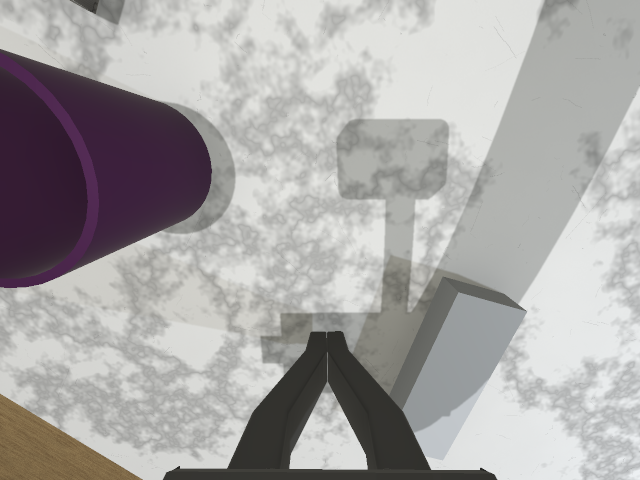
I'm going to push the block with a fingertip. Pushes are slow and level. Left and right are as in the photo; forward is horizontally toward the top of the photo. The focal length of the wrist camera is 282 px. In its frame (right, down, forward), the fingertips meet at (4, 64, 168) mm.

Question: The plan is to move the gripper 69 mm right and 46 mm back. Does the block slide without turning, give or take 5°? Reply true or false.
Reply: false

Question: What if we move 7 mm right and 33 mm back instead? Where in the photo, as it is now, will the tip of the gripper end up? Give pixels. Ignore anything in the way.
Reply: (338, 392)

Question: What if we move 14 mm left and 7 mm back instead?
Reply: (303, 357)
